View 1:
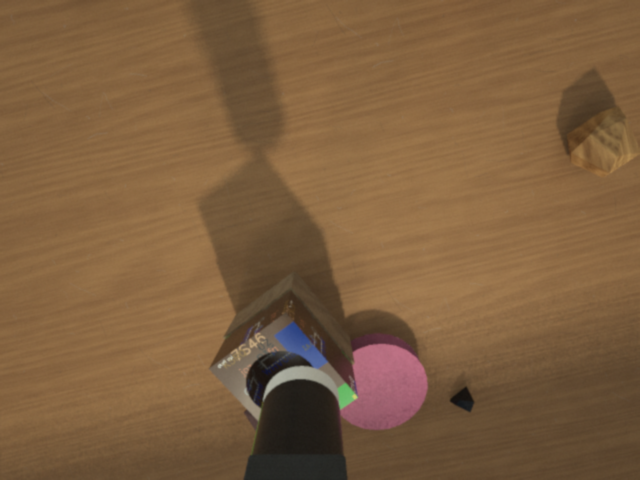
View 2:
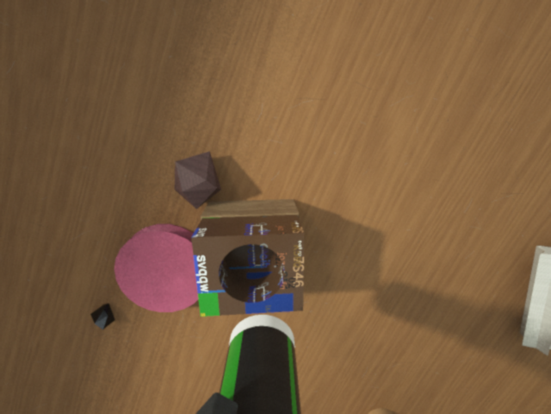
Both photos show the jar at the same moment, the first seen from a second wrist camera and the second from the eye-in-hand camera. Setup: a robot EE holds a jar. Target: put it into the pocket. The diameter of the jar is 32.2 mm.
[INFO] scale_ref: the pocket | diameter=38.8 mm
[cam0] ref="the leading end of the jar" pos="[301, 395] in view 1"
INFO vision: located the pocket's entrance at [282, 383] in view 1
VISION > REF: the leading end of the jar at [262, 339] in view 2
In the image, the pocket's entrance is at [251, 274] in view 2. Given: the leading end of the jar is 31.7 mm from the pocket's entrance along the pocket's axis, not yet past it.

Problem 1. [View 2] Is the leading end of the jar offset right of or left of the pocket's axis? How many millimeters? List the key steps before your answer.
Leading end at [262, 339], pocket at [251, 274]
Gap along the axis ≈ 31.7 mm
Pushed straight in, it lands at [261, 302]
Its miss has a component of 10.4 px right
Scale that way ≈ 1.67 px/mm
Offset = 10.4 / 1.67 = 6.2 mm
=> right, 6.2 mm
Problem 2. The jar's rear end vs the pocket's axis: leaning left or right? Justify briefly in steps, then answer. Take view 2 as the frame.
Leading end at [262, 339]
30 mm back along its center line: [259, 390]
If it were straight, that would be at [263, 392]
The difference has a component of 3.4 px left
At about 2.44 px/mm, that's 3.4 / 2.44 = 1.4 mm
Its rear end leans asin(1.4 / 30) = 3° that way, so its leading end points right
=> left
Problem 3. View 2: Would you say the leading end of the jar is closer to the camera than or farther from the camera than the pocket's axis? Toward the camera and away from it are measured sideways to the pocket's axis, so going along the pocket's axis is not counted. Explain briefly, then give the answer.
View 2: leading end at [262, 339], pocket at [251, 274]
View 1: leading end at [301, 395], pocket at [282, 383]
Let g be the gap along the axis, d the offset away from view 2's camera, and s the offset to the right in view 2
s ≈ 6.2 mm
In view 2 it looks 32.2 mm out along the axis: 0.5 g + 0.87 d - 0.03 s = 32.2
In view 1 it looks 3.5 mm out along the axis: 0.57 g - 0.57 d - 0.59 s = 3.5
Solving: g = 31.6 mm, d = 19.1 mm
=> farther
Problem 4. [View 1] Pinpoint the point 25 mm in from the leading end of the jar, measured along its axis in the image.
[298, 442]
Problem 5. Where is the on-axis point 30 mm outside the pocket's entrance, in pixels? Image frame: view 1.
[275, 424]
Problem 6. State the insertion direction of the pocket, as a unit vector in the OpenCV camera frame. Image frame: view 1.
[-0.03, -0.22, 0.98]
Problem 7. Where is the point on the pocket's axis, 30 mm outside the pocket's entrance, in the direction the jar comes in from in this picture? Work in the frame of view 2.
[250, 305]
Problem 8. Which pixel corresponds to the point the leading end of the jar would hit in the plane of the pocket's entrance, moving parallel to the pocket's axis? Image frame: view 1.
[304, 356]
